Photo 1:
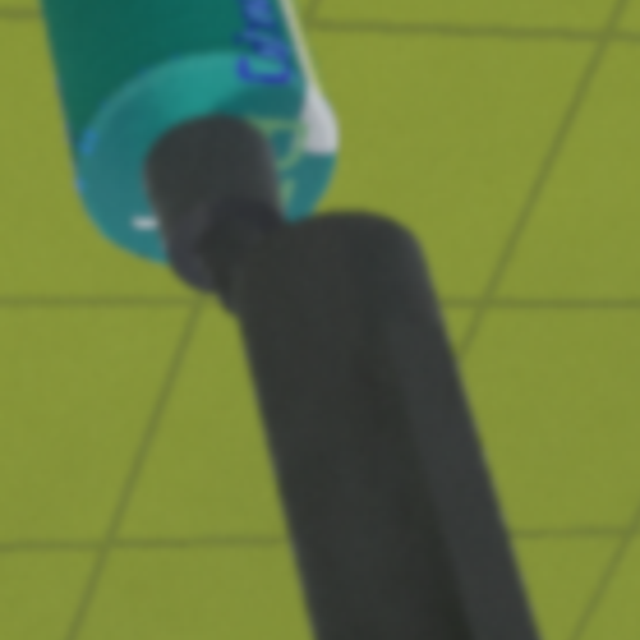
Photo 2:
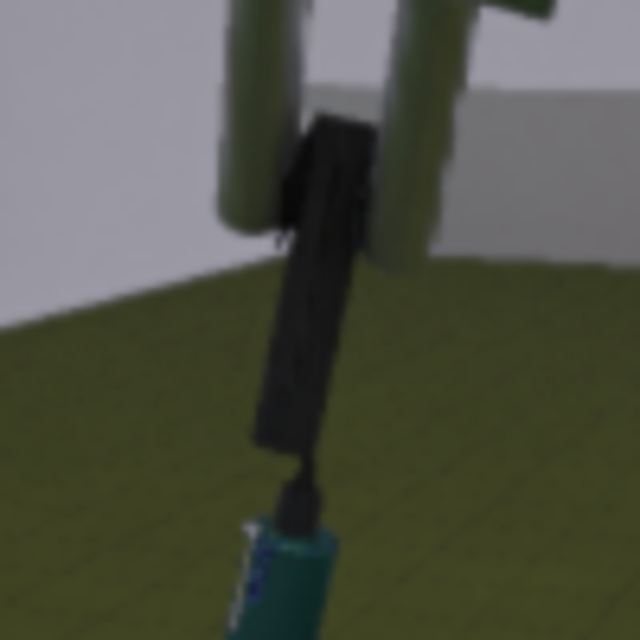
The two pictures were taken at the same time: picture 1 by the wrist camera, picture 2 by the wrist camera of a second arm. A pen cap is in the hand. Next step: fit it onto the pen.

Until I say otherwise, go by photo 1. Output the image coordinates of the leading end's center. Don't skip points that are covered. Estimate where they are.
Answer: [327, 276]
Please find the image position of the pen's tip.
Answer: [242, 301]
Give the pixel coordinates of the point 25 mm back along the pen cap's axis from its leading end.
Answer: [417, 611]
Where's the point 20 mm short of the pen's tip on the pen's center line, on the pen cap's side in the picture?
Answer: [302, 531]
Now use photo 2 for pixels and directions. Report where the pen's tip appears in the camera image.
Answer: [309, 459]
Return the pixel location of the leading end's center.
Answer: [283, 448]
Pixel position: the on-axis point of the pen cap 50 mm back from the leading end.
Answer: [343, 149]
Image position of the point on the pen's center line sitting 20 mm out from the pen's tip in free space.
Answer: [333, 346]
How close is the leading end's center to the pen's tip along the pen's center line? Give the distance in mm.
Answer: 1.5 mm
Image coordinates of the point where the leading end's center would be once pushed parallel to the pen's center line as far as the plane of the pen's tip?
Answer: [281, 457]
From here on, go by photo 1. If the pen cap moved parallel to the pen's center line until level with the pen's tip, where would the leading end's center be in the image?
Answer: [322, 260]
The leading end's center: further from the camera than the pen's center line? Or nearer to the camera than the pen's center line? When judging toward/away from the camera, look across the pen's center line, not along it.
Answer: nearer
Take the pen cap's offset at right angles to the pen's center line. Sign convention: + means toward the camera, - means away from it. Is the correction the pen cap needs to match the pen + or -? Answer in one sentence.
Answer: The correction is -.
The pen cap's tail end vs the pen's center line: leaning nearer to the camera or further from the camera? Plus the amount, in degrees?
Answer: further, 6.8 degrees
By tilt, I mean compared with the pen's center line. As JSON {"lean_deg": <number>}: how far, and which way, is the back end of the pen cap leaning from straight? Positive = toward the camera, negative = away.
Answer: {"lean_deg": -6.8}
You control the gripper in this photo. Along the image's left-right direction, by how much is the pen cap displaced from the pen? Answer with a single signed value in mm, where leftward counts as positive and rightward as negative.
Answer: -5.1 mm
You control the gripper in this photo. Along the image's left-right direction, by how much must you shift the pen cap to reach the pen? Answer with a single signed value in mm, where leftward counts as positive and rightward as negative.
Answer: +5.1 mm
